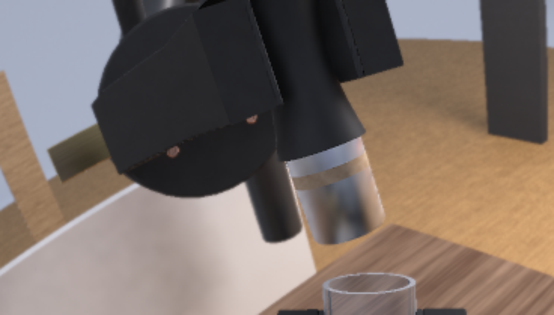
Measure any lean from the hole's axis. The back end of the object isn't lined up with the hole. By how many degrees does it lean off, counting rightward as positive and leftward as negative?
-16°

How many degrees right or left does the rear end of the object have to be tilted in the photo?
16° right.

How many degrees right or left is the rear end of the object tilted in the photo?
16° left.

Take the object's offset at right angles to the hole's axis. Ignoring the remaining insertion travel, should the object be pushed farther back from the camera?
No.

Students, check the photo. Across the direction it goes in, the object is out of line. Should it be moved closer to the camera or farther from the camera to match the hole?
Closer

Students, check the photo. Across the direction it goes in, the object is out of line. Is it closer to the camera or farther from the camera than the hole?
Farther

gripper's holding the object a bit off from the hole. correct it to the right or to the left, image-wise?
to the right

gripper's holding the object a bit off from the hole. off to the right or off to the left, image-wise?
to the left

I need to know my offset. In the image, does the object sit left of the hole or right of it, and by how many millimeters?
Left of it, 4 mm

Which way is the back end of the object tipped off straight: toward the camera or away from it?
The back end is tipped toward the camera.

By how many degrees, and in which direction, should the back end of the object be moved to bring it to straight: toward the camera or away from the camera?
11°, away from the camera

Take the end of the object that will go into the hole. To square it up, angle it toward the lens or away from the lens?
Toward the lens
